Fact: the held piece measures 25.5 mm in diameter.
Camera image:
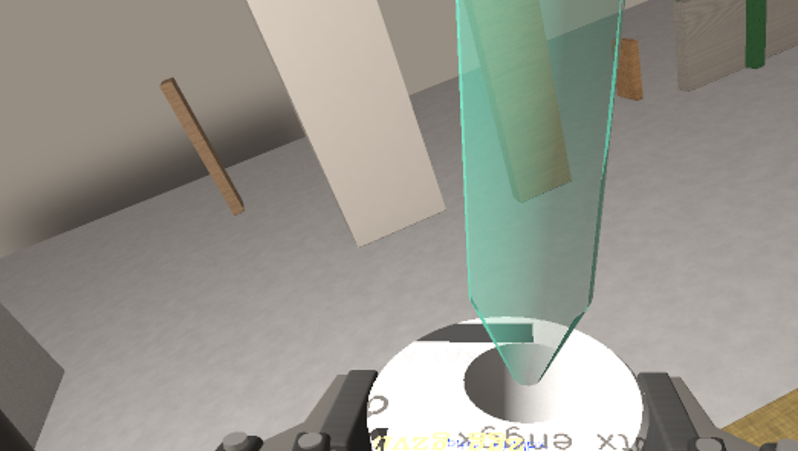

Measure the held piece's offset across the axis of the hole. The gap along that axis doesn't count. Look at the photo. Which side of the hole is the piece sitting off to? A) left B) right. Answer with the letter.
B
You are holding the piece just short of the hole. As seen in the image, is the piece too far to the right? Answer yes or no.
Yes
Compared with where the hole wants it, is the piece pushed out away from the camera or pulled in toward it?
Pushed out
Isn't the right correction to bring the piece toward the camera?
Yes
